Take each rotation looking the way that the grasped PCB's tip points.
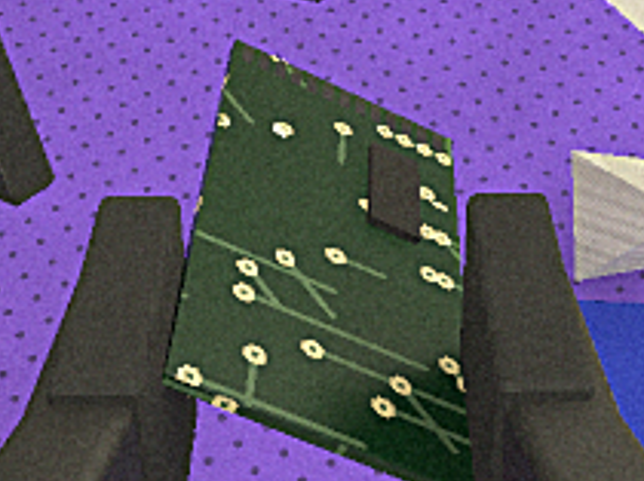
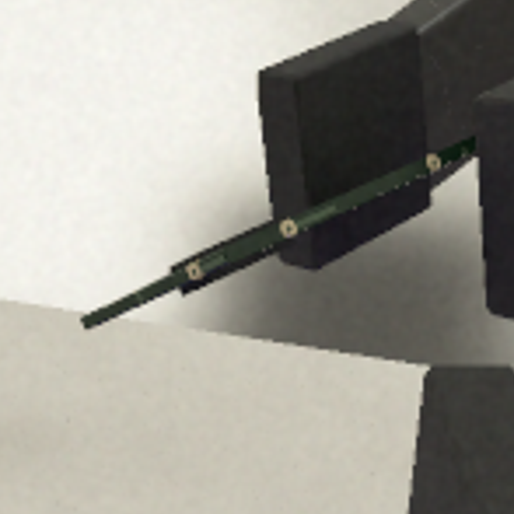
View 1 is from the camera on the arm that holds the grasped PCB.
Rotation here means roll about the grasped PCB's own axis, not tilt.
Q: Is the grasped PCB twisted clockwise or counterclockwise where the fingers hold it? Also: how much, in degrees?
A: clockwise, 28 degrees
